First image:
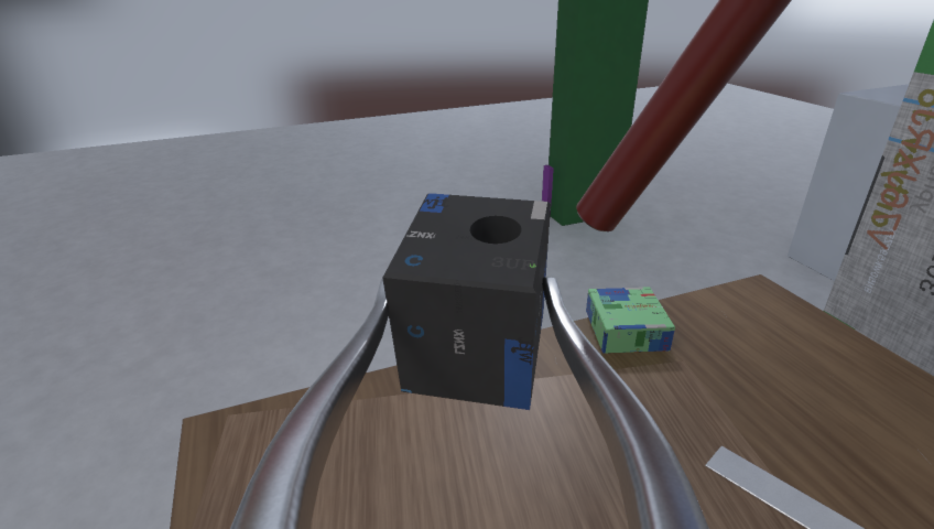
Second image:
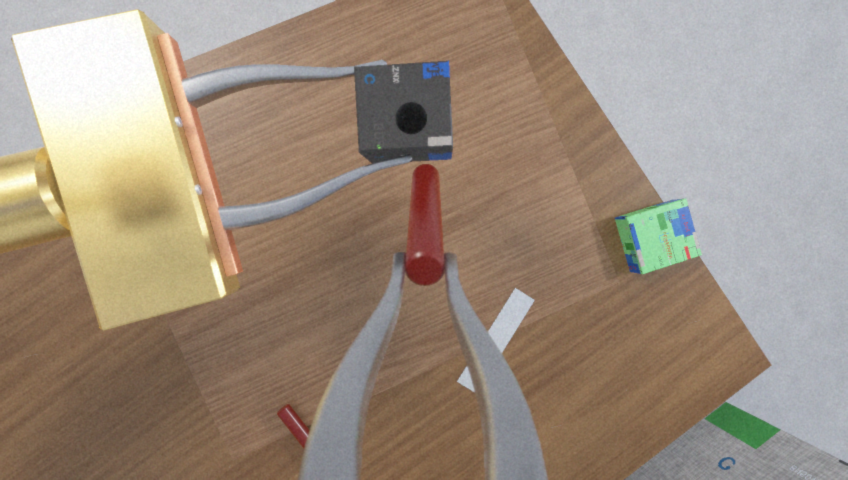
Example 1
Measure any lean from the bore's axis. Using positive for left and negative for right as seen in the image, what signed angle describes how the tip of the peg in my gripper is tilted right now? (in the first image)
25.7°
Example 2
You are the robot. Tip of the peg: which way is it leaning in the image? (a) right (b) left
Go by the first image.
b
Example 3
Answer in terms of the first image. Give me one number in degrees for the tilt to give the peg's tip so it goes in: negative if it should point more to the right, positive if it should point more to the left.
-25.7°
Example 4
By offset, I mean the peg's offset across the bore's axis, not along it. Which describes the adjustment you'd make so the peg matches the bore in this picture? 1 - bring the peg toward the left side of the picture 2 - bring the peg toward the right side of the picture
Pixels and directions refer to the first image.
1
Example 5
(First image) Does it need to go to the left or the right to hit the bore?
left
